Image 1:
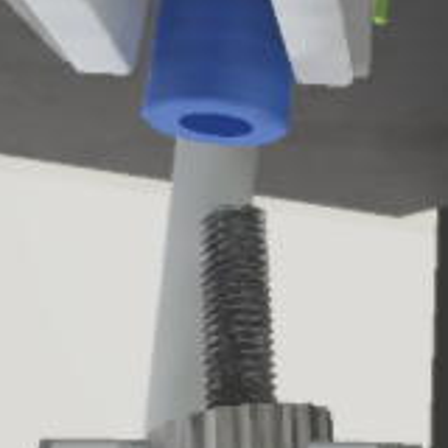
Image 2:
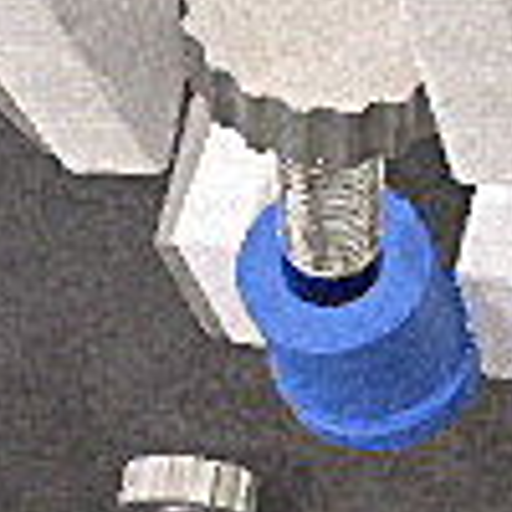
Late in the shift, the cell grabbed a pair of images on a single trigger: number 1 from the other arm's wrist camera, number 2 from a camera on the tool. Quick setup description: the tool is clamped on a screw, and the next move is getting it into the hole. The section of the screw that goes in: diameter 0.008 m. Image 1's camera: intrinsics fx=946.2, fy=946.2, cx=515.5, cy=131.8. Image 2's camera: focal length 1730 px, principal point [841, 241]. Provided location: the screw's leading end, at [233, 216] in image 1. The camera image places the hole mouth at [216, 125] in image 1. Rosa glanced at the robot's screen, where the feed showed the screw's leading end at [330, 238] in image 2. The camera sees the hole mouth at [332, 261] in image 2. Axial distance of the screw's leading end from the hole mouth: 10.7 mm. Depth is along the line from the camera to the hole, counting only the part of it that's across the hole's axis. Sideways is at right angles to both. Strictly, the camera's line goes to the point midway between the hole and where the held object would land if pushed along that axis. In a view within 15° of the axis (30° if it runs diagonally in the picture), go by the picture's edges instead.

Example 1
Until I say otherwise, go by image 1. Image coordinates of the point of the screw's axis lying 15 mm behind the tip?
[238, 337]
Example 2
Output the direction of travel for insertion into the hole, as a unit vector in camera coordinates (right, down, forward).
[0.01, -0.95, 0.32]
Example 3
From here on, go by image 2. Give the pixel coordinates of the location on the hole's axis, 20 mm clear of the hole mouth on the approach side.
[278, 155]
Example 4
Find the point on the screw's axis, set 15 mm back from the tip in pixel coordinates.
[330, 134]
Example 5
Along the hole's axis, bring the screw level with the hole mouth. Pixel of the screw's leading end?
[356, 290]
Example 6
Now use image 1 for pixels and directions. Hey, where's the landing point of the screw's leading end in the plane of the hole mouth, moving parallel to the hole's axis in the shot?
[243, 132]
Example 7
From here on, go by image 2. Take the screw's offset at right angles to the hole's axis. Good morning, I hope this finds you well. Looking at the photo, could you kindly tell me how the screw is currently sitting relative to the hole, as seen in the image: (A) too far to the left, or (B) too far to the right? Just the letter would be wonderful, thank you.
B
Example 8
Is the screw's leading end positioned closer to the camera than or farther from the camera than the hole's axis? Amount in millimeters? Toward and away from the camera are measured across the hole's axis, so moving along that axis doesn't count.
3.5 mm closer
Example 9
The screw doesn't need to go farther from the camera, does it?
Yes, it does.
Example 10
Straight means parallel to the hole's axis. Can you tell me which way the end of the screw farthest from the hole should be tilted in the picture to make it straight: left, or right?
Left
